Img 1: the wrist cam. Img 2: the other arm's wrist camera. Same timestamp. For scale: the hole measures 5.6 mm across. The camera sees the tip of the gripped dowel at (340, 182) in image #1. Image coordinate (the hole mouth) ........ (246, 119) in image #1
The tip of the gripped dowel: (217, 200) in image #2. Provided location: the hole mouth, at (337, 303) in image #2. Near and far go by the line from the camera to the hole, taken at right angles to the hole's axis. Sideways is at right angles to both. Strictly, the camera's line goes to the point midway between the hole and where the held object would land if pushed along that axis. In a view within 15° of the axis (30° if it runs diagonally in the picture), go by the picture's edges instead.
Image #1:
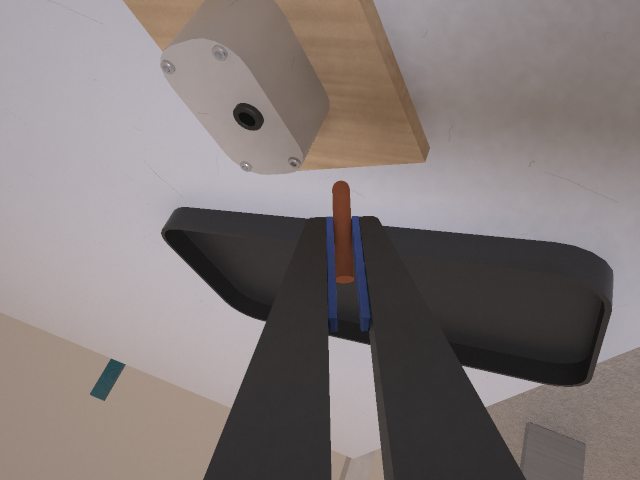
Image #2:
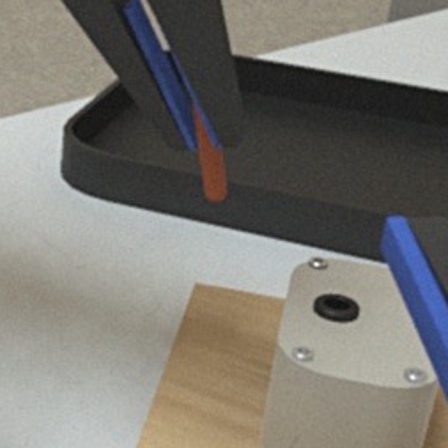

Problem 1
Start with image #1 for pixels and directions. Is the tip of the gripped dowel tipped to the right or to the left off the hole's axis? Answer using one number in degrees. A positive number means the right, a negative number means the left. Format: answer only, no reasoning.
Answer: -21
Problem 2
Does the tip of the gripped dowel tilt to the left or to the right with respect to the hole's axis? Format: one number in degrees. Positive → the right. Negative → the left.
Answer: -21
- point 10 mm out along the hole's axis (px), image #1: (232, 142)
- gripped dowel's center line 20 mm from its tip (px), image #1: (343, 244)
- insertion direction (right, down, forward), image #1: [0.35, -0.81, 0.47]
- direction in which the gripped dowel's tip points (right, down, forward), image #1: [-0.01, -0.89, 0.46]
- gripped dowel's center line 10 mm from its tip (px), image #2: (211, 157)
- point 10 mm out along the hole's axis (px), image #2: (345, 262)
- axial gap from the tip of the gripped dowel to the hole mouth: 11.5 mm
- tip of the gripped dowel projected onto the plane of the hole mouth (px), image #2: (210, 245)
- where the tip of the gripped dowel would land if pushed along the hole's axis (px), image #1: (353, 153)
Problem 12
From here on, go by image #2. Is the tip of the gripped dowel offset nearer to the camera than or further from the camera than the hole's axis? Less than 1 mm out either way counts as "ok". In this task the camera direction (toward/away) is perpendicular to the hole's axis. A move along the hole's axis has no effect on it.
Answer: further
